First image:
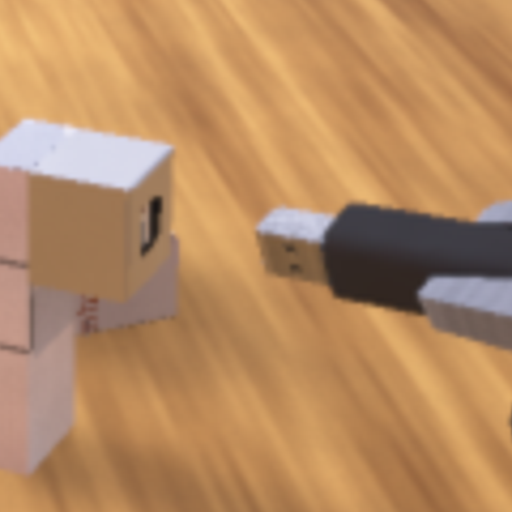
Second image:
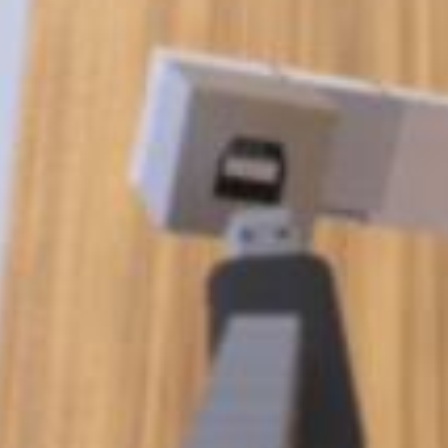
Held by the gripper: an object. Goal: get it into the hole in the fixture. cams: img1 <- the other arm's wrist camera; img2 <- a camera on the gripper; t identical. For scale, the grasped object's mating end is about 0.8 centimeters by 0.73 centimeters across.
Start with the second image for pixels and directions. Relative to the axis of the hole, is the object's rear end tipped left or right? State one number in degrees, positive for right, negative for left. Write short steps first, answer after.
Tip at (263, 238)
10 mm back along its center line: (269, 288)
If it were straight, that would be at (286, 268)
The difference has a component of 16.8 px left
At about 9.83 px/mm, that's 16.8 / 9.83 = 1.7 mm
Its rear end leans asin(1.7 / 10) = 10° that way, so its tip points right
=> -10

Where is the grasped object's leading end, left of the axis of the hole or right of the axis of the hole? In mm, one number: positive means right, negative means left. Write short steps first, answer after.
Tip at (263, 238), hole at (252, 170)
Gap along the axis ≈ 19.8 mm
Pushed straight in, it lands at (224, 188)
Its miss has a component of 27.9 px left
Scale that way ≈ 8.31 px/mm
Offset = 27.9 / 8.31 = 3.4 mm
=> -3.4

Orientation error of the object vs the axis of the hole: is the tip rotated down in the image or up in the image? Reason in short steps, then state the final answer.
Tip at (263, 238)
10 mm back along its center line: (269, 288)
If it were straight, that would be at (286, 268)
The difference has a component of 18.9 px down in the image
At about 9.46 px/mm, that's 18.9 / 9.46 = 2.0 mm
Its rear end leans asin(2.0 / 10) = 12° that way, so its tip points up in the image
=> Up

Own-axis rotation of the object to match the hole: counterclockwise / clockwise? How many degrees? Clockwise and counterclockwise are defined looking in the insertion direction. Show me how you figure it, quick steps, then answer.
Across its tip, its midline runs from (225, 241) to (301, 235)
Matched to the hole, that would run from (226, 231) to (299, 244)
So it's rolled about 16° counterclockwise
=> Clockwise, 16°

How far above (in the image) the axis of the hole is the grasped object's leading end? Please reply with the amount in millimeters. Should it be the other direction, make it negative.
-1.8

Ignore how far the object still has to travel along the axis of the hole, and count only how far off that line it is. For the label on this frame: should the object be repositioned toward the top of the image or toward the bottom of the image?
Top
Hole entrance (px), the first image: (151, 224)
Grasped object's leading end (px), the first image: (271, 237)
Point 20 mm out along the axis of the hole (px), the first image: (277, 248)
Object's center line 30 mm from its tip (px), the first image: (457, 270)
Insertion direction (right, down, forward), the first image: [-0.90, -0.19, 0.40]
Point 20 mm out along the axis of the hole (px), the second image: (294, 219)
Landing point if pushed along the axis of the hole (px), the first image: (145, 213)

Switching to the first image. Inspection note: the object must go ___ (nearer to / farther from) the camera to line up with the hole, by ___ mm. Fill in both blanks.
Farther from, 3.5 mm

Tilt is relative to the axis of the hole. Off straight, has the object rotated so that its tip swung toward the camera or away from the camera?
Away from the camera

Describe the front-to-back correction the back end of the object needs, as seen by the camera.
Leaning away from the camera
